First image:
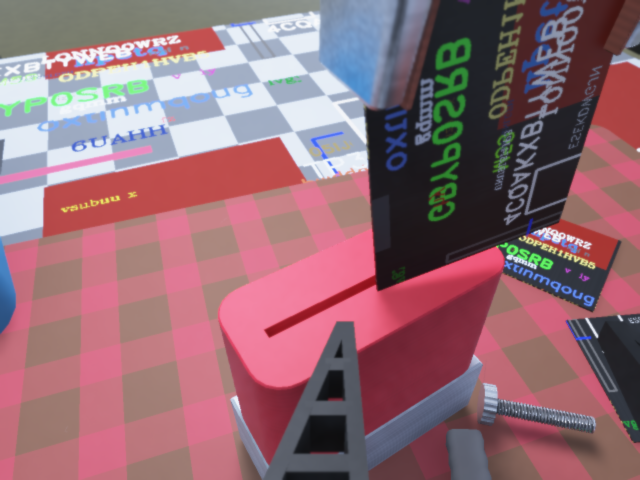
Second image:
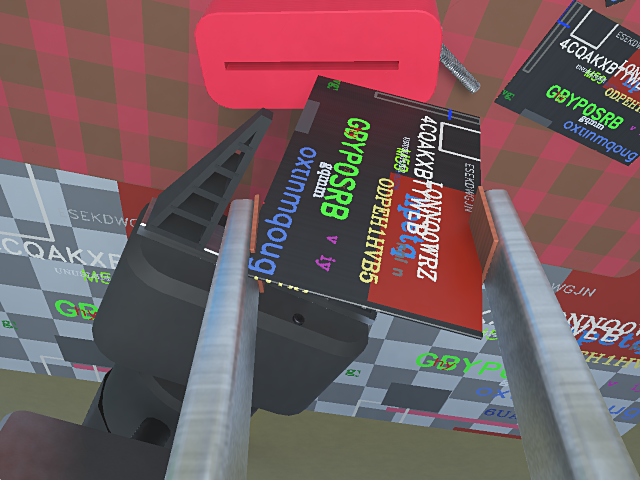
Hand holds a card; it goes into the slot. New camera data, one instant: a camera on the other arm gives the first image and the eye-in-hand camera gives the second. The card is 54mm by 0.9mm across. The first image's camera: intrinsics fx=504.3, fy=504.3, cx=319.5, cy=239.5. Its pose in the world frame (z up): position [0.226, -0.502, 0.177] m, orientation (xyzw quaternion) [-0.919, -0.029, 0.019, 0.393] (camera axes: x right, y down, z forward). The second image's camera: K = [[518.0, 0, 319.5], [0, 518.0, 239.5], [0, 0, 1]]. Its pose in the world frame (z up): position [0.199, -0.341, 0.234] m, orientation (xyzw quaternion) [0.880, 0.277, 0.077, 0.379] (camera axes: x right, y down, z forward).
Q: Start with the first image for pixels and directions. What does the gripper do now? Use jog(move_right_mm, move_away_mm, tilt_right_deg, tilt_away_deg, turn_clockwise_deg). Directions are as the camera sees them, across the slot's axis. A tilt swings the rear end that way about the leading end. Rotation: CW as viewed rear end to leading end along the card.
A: jog(-26.0, -14.6, 5, 6, -12)
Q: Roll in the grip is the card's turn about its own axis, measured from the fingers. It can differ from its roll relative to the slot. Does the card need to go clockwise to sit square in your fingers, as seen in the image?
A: No
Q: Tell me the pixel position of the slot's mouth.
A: [362, 286]
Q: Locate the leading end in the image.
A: [470, 255]
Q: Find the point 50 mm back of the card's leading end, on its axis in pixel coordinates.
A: [494, 88]
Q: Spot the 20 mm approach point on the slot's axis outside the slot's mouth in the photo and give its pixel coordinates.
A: [366, 229]
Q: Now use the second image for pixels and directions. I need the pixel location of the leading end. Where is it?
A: [398, 96]
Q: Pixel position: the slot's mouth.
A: [310, 65]
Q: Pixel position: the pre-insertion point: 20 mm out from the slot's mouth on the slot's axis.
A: [304, 98]
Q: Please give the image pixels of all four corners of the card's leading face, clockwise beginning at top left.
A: [322, 75], [475, 115], [474, 117], [321, 78]
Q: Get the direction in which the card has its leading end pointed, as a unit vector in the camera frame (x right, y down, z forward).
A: [0.20, -0.70, 0.68]
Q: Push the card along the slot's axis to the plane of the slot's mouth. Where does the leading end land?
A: [398, 91]
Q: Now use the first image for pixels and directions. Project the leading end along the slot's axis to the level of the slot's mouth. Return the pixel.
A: [467, 264]
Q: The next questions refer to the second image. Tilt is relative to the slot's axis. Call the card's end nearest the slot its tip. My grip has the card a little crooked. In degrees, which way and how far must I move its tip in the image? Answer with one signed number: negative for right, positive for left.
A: 8°
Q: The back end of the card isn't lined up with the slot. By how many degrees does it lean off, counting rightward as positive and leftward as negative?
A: -8°
